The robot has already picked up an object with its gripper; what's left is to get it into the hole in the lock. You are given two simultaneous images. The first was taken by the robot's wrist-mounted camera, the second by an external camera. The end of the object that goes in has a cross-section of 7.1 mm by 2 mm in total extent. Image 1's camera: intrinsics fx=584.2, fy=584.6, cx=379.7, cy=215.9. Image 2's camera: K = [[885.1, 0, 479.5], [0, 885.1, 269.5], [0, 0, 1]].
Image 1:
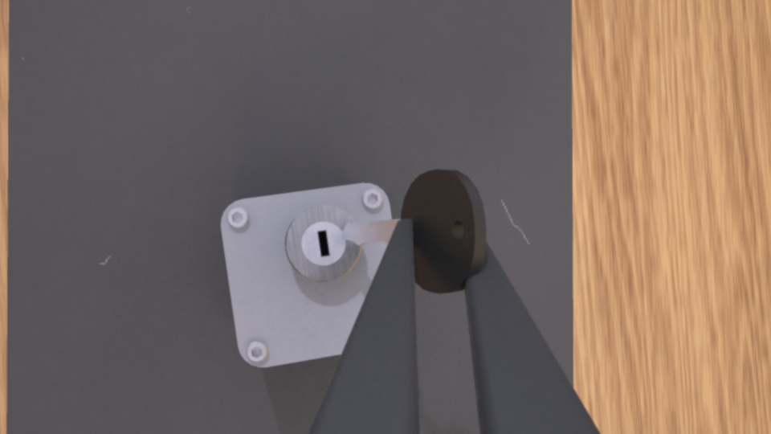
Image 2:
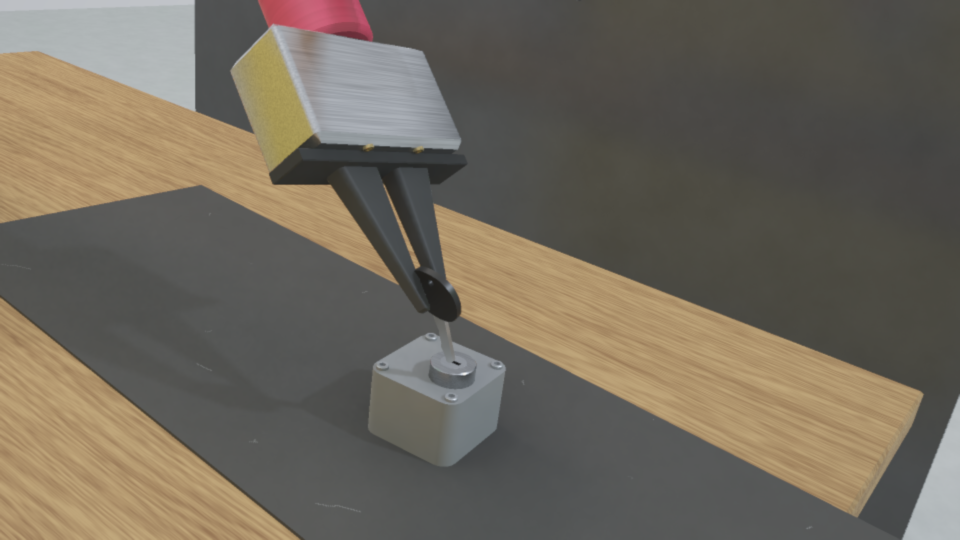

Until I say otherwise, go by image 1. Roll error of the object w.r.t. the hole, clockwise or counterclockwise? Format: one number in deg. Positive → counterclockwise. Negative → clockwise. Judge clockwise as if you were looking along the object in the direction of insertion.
-7

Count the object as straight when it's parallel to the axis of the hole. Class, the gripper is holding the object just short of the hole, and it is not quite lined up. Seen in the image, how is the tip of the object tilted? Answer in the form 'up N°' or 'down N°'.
down 2°

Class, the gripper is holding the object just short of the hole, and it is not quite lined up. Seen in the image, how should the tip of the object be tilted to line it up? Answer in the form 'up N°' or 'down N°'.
up 2°

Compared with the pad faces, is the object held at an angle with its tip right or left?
Left

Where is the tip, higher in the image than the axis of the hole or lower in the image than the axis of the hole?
Higher

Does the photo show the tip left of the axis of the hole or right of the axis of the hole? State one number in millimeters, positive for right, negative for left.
6.2

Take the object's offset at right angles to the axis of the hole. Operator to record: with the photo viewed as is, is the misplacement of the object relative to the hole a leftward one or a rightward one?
Rightward
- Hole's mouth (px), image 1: (323, 243)
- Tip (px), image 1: (345, 235)
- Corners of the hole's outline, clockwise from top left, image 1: (317, 231), (326, 230), (329, 255), (321, 257)
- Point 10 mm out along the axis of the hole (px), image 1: (325, 244)
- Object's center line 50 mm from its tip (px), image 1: (451, 230)
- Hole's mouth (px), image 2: (453, 362)
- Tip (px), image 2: (449, 361)
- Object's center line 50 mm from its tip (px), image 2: (434, 288)
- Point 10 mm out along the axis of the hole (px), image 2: (455, 344)
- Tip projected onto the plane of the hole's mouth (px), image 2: (448, 368)
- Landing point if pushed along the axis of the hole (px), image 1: (344, 235)

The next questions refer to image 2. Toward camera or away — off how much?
6.3 mm toward the camera.

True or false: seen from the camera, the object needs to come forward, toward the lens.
False
